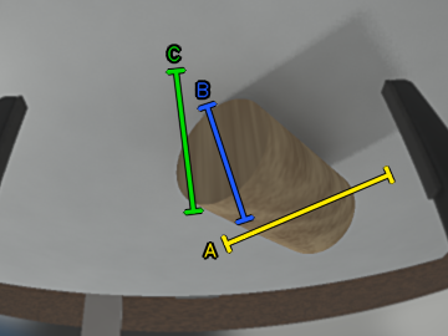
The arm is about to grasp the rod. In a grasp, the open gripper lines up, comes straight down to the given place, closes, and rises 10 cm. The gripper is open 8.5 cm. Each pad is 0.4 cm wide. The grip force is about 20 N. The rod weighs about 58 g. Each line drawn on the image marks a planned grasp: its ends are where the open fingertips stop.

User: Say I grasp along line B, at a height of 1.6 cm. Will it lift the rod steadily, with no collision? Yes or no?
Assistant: No
